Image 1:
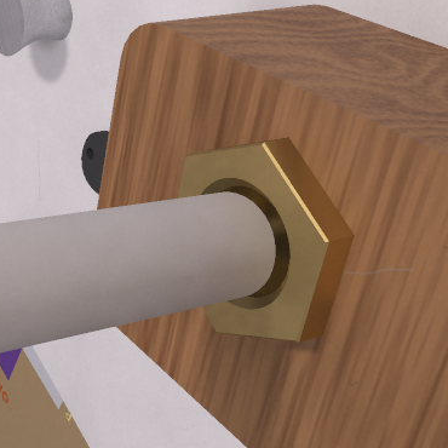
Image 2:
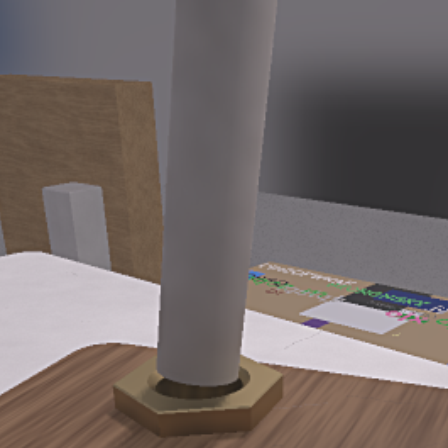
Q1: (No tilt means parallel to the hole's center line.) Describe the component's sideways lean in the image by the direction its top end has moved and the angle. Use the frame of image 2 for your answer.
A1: Right, 8°
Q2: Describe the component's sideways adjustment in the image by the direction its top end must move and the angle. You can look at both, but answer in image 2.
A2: Left, 8°
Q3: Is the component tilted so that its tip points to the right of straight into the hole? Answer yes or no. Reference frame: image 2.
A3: no
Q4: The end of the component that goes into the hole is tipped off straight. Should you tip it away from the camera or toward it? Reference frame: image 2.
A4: away
